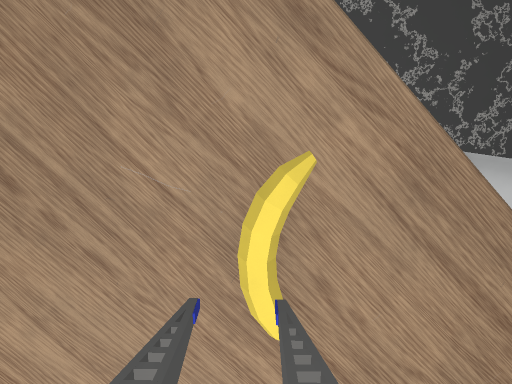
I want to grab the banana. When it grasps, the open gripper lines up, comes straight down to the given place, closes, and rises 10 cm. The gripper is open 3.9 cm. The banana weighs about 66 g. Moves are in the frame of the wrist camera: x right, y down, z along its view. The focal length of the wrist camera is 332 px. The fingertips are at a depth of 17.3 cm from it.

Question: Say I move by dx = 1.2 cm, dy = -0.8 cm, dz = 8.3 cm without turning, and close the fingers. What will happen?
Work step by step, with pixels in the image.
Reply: Open fingertips: (234, 256) and (284, 257)
Their height above the table: 0.7 cm
Way in: clear.
The fingers overlap it by 1.8 cm from their tips.
Width at the pads: 2.8 cm
Once gripped, the pads press on it about 5° from head-on.
Weight: about 66 g
Center of mass: (268, 256), 0.5 cm horizontally from the middle of where it's gripped
The pads can hold that.
Answer: It's held firmly, and lifts cleanly.

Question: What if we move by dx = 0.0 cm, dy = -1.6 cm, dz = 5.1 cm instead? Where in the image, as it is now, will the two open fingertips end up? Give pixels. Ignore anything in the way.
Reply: (212, 254) and (270, 254)

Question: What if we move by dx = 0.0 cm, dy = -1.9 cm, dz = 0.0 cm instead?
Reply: (200, 267) and (274, 268)

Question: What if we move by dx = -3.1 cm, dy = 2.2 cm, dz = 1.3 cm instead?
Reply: (149, 334) and (218, 335)
